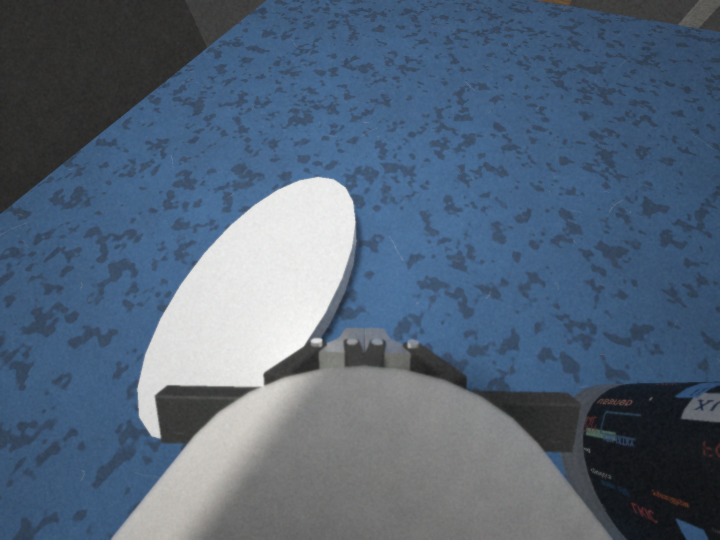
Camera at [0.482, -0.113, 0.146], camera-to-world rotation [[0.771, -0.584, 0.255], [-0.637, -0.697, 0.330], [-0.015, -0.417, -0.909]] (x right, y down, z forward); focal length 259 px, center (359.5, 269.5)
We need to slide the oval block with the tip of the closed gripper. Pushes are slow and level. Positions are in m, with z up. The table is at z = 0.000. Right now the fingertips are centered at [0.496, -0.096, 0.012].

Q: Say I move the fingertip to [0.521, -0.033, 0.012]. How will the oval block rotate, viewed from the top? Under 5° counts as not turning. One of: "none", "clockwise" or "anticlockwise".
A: anticlockwise
